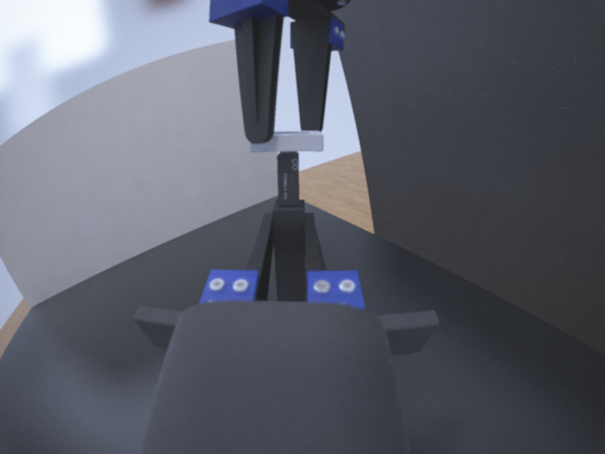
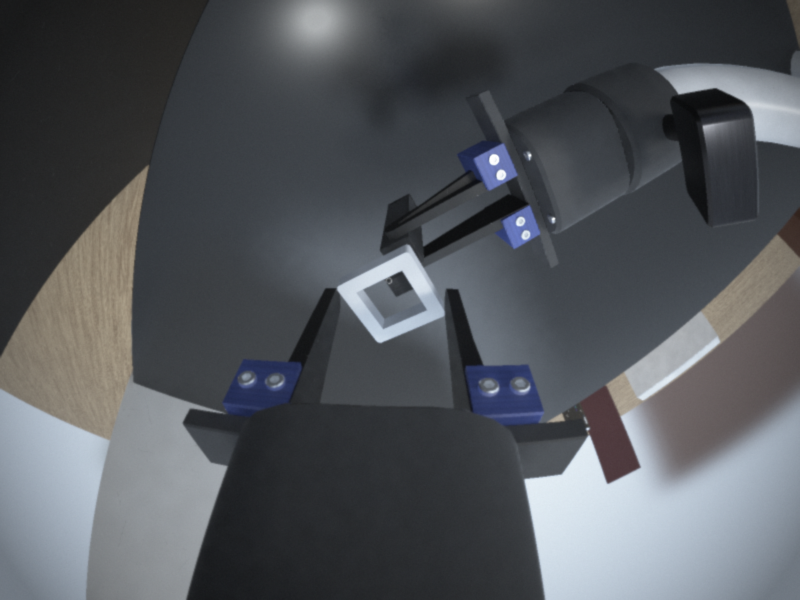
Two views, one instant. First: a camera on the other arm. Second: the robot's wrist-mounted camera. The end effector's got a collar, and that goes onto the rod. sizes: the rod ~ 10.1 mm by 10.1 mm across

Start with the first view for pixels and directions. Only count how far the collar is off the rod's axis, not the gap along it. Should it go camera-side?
Yes.
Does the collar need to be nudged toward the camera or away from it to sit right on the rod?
Toward it
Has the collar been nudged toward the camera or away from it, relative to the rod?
Away from it
